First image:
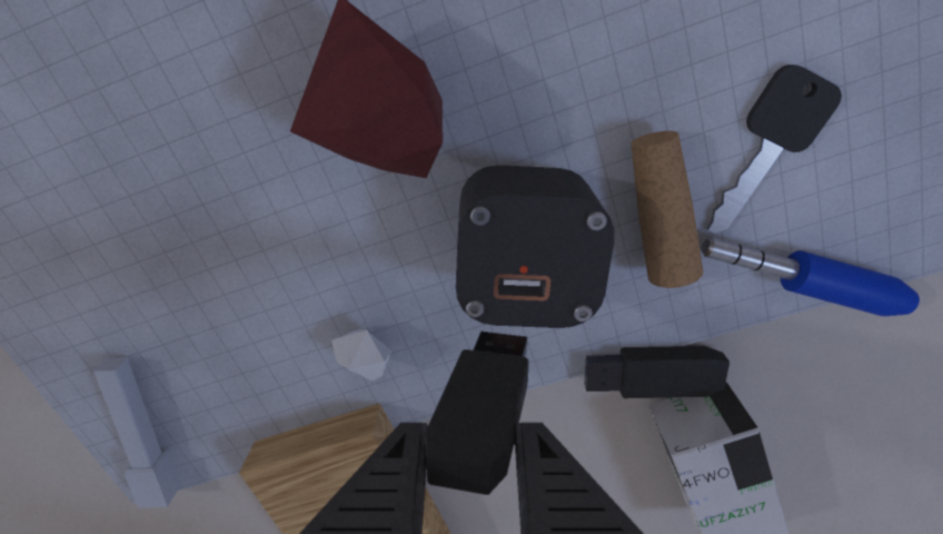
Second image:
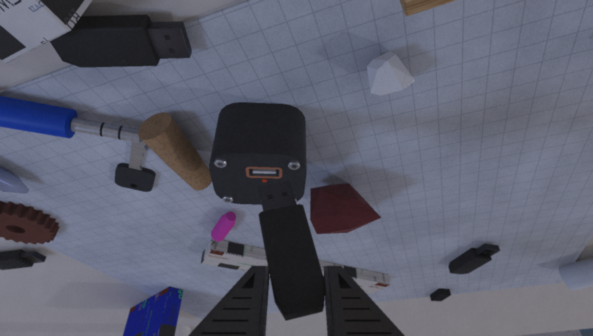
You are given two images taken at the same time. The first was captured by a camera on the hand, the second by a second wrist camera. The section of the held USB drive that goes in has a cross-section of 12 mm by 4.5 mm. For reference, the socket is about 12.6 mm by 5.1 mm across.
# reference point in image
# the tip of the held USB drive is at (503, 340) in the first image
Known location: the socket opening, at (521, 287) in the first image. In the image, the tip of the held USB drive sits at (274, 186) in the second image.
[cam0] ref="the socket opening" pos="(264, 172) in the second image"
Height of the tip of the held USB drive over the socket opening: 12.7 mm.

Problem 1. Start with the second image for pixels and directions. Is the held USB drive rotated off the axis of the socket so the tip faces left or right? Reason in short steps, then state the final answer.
Tip at (274, 186)
30 mm back along its center line: (292, 261)
If it were straight, that would be at (271, 263)
The difference has a component of 21.0 px right
At about 3.11 px/mm, that's 21.0 / 3.11 = 6.8 mm
Its rear end leans asin(6.8 / 30) = 13° that way, so its tip points left
Final answer: Left
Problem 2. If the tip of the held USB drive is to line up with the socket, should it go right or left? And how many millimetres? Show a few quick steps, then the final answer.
Tip at (274, 186), socket at (264, 172)
Gap along the axis ≈ 12.7 mm
Pushed straight in, it lands at (275, 159)
Its miss has a component of 11.0 px right
Scale that way ≈ 2.48 px/mm
Offset = 11.0 / 2.48 = 4.4 mm
Final answer: Left, 4.4 mm
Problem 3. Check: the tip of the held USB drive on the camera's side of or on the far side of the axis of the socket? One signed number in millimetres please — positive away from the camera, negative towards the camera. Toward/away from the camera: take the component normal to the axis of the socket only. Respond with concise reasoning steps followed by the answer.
The second image: tip at (274, 186), socket at (264, 172)
The first image: tip at (503, 340), socket at (521, 287)
Let g be the gap along the axis, d the offset away from the second image's camera, and s the offset to the right in the second image
s ≈ 4.4 mm
In the second image it looks 4.7 mm out along the axis: 0.8 g + 0.6 d - 0.01 s = 4.7
In the first image it looks 12.4 mm out along the axis: 0.46 g - 0.85 d - 0.26 s = 12.4
Solving: g = 12.7 mm, d = -9.1 mm
Final answer: -9.1
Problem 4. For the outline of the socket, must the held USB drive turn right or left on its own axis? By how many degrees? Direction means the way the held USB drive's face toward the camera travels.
Right, 3°
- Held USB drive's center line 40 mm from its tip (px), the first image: (466, 451)
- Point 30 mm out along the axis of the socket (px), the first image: (533, 350)
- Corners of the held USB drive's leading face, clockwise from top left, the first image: (480, 330), (527, 336), (527, 351), (480, 345)
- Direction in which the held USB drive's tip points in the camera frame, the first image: [0.23, -0.40, 0.89]
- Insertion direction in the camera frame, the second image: [0.00, -0.79, 0.61]
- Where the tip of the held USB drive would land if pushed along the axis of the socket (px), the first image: (501, 315)
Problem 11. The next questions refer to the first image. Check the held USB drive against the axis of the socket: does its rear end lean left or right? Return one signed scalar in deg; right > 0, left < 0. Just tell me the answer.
-13
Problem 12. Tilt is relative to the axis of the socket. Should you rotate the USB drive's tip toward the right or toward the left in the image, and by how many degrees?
Toward the left, 13°
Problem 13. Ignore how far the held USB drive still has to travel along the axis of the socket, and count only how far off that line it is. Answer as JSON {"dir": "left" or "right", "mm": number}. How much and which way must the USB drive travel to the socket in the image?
{"dir": "right", "mm": 6.5}
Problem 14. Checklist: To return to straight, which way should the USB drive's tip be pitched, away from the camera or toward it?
The tip should be pitched 3° toward the camera.
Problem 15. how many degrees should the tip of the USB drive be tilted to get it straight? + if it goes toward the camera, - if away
+3°
